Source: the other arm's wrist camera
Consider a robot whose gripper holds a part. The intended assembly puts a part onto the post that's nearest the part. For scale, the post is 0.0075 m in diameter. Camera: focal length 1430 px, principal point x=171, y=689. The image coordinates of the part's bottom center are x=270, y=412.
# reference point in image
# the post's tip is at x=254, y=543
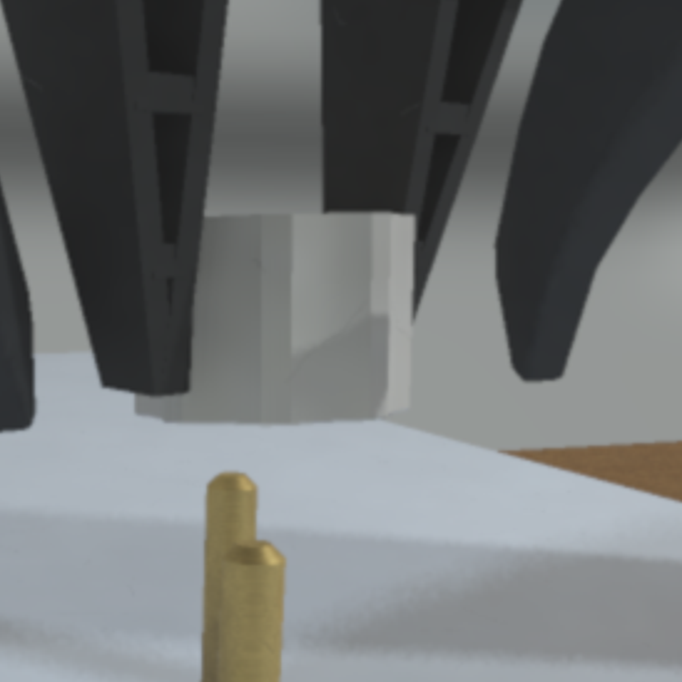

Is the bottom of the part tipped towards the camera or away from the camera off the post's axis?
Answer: towards
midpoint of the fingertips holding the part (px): x=259, y=378

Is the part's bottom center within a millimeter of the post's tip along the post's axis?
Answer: no
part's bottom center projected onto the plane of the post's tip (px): x=265, y=546
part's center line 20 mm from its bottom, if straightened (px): x=278, y=222
